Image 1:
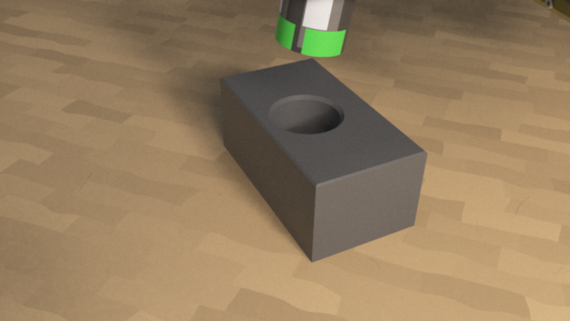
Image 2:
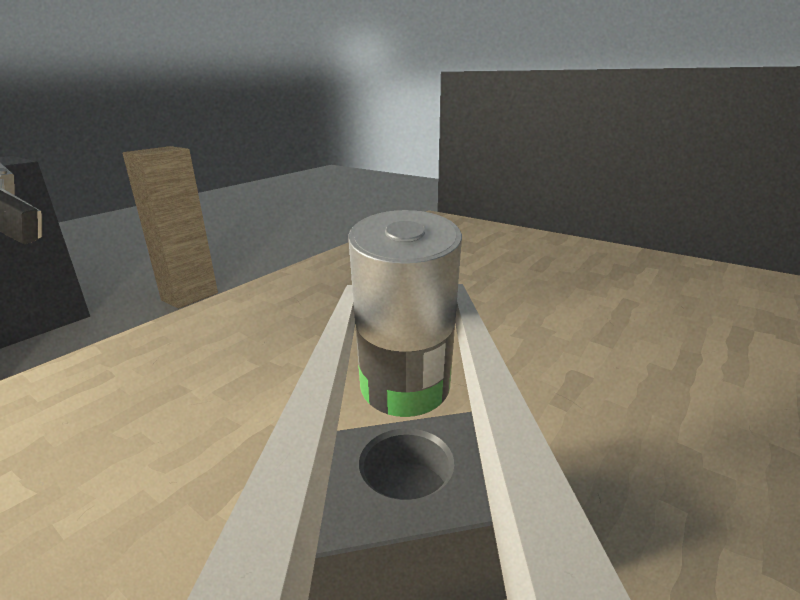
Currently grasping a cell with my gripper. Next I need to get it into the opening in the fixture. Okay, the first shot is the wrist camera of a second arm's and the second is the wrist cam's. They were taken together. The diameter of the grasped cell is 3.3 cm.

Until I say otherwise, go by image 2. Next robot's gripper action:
Tilt the cell's tail end 9° further from the camera, pivoting on its tip. Then push it straight in.

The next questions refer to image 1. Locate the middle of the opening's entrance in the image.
[306, 113]

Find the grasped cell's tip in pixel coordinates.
[309, 42]

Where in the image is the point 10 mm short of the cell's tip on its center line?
[313, 22]

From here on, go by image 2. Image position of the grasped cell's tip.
[405, 382]

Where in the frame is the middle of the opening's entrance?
[406, 461]

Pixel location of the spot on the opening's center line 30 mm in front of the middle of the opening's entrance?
[405, 401]

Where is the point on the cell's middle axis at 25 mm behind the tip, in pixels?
[405, 329]

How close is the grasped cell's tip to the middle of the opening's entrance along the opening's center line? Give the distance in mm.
38.5 mm

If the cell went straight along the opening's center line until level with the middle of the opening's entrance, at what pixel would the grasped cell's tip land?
[405, 461]

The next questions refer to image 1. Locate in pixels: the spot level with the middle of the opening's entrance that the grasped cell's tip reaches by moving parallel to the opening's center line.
[306, 113]
